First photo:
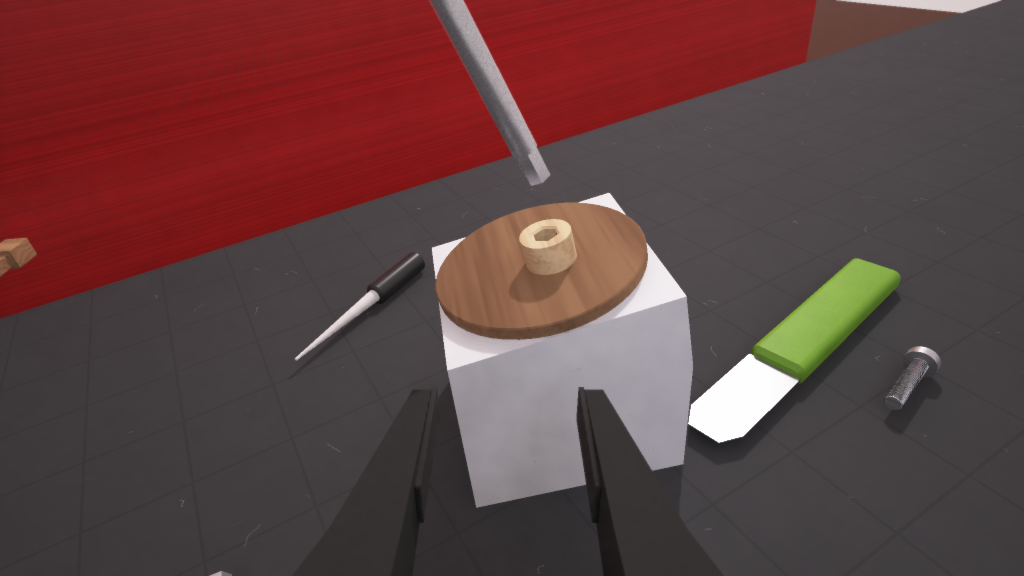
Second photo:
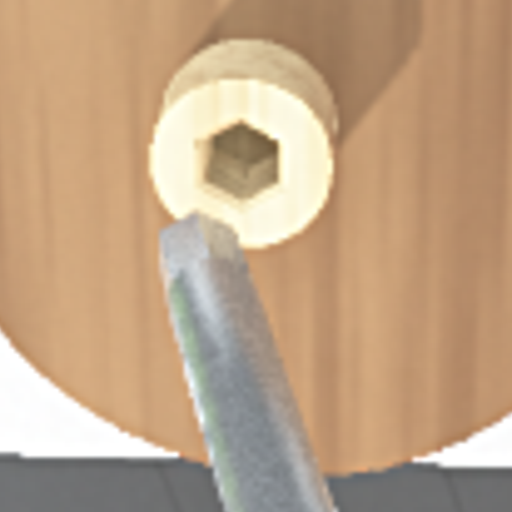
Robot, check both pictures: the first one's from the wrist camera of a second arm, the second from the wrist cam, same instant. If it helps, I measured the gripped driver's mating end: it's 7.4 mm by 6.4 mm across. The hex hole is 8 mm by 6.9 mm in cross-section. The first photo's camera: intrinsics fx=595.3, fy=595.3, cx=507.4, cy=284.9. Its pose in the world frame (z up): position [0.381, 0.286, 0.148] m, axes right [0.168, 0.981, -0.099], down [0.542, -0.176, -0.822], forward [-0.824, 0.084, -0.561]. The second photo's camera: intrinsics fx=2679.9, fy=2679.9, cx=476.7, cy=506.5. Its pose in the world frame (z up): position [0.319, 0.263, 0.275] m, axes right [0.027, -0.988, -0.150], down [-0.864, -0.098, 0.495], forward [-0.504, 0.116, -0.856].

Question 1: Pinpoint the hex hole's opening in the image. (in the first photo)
[544, 233]
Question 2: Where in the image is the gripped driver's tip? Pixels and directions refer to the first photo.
[539, 179]
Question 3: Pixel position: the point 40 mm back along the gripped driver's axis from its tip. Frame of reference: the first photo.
[473, 52]
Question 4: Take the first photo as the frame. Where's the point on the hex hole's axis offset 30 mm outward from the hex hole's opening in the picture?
[522, 143]
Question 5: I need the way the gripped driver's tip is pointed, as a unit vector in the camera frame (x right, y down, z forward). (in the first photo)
[0.45, 0.70, 0.55]
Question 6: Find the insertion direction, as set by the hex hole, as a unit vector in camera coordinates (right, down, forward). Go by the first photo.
[0.24, 0.79, 0.57]
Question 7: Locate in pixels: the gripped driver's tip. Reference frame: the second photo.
[196, 247]
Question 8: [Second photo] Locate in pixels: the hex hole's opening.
[241, 164]
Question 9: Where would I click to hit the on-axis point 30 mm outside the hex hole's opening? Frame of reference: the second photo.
[212, 311]
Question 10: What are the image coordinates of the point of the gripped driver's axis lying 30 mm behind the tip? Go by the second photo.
[249, 416]
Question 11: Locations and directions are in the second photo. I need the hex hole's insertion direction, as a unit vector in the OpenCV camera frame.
[0.00, -0.50, 0.86]
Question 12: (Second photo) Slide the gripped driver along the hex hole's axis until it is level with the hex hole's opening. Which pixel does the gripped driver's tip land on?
[214, 163]
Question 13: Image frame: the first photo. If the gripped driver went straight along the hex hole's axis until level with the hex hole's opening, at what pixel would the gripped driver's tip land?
[552, 231]
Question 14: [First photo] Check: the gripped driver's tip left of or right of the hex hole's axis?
right
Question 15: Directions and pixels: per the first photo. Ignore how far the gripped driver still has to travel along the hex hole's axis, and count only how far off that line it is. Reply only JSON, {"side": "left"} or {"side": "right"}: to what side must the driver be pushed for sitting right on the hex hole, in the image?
{"side": "left"}
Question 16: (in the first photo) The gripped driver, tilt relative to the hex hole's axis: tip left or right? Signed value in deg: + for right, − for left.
13
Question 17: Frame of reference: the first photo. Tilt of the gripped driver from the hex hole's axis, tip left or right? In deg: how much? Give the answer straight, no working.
right, 13°
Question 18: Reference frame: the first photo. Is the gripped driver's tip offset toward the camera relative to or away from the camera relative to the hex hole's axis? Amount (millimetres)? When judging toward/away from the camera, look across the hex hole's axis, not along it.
away, 0.2 mm
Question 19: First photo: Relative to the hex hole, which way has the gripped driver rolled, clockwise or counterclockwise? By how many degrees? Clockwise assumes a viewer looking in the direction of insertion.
counterclockwise, 2°
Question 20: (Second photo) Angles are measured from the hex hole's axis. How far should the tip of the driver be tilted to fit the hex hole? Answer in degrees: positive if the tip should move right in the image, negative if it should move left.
+13°
